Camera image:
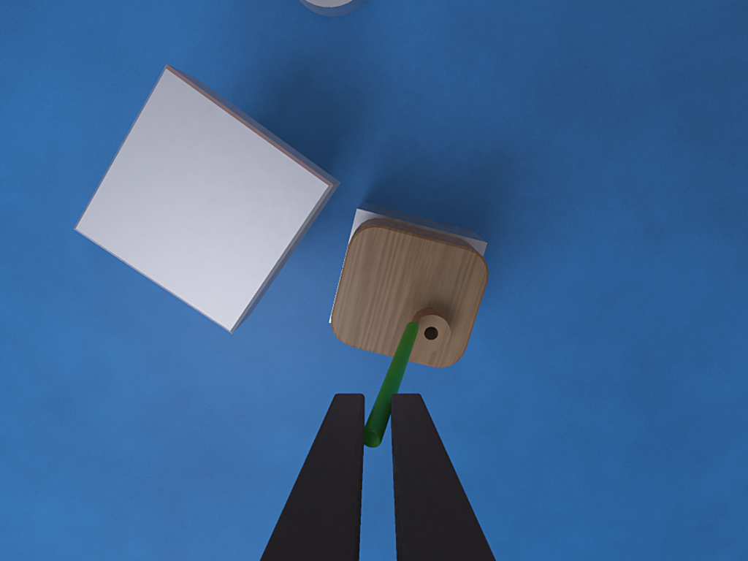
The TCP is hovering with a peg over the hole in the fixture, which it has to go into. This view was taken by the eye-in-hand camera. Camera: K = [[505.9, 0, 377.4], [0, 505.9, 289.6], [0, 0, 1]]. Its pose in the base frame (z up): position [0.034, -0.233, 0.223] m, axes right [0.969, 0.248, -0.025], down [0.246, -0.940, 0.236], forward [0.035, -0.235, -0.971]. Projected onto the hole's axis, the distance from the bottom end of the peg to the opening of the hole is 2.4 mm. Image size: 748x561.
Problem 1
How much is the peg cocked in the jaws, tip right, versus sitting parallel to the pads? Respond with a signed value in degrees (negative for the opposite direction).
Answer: 11
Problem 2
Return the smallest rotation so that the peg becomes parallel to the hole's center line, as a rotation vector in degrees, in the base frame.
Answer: [-4, 9, 0]
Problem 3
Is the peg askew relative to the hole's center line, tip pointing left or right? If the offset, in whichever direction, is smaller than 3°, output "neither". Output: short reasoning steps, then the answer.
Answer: Tip at (412, 327)
50 mm back along its center line: (384, 403)
If it were straight, that would be at (422, 398)
The difference has a component of 37.8 px left
At about 4.59 px/mm, that's 37.8 / 4.59 = 8.2 mm
Its rear end leans asin(8.2 / 50) = 9° that way, so its tip points right
Answer: Right
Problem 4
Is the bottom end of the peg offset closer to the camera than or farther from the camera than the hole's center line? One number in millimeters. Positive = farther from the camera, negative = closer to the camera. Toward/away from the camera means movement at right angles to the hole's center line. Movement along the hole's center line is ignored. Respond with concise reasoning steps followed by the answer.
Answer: Tip at (412, 327), hole at (431, 333)
Gap along the axis ≈ 2.4 mm
Pushed straight in, it lands at (412, 325)
Its miss has a component of 11.4 px closer to the camera
Scale that way ≈ 3.0 px/mm
Offset = 11.4 / 3.0 = 3.8 mm
Answer: -3.8
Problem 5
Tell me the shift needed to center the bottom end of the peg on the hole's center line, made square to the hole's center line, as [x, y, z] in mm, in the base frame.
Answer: [6.6, -1.1, 0.0]
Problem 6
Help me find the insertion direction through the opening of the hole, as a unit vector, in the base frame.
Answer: [0.00, 0.00, -1.00]
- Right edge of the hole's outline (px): (438, 332)
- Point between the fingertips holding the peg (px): (377, 408)
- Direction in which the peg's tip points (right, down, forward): [0.19, -0.26, 0.95]
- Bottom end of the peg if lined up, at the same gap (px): (431, 335)
